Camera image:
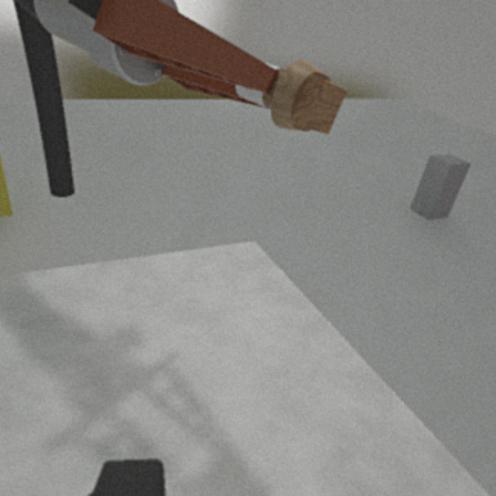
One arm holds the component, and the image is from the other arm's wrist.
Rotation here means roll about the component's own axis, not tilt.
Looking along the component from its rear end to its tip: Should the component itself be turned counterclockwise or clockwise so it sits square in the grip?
counterclockwise
